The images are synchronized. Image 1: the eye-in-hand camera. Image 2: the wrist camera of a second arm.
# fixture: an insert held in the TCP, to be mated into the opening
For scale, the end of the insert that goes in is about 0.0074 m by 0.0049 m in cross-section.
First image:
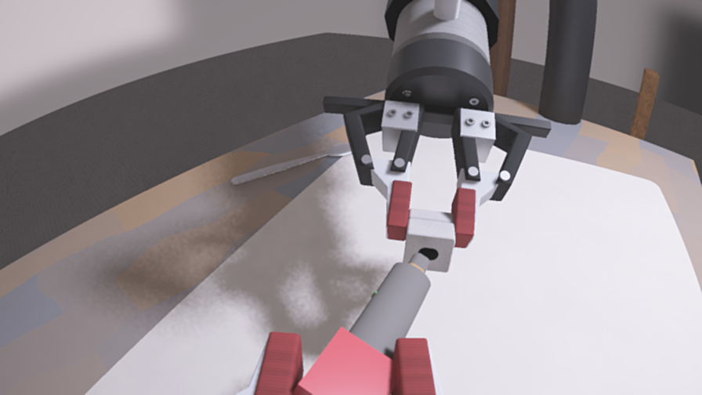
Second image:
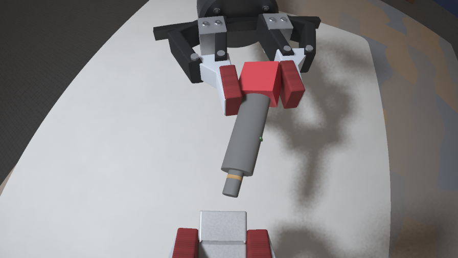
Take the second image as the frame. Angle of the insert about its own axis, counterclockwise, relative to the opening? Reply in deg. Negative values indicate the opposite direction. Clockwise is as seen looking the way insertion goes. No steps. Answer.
-21
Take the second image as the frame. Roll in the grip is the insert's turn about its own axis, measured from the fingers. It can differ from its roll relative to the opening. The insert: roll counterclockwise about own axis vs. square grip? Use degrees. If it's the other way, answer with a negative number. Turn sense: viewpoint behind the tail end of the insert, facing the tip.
-21
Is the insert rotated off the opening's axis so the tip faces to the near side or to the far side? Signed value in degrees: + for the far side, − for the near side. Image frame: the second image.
-1
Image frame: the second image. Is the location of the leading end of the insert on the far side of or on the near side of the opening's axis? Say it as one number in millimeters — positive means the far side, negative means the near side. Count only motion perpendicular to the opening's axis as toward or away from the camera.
-2.1
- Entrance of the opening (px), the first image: (428, 254)
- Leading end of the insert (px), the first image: (421, 259)
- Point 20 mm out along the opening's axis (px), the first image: (427, 284)
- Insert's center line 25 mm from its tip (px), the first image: (399, 298)
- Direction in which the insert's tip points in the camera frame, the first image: [0.44, -0.39, 0.80]
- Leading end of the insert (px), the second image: (229, 195)
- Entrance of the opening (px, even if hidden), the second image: (222, 213)
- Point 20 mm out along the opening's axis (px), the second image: (223, 170)
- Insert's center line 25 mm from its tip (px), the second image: (243, 146)
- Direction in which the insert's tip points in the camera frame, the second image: [-0.27, 0.85, -0.45]
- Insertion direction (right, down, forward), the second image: [-0.01, 0.90, -0.44]
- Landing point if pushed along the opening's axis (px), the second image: (229, 212)
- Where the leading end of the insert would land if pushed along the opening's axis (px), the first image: (421, 248)
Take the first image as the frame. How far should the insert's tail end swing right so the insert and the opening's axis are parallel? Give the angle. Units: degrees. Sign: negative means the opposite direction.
15
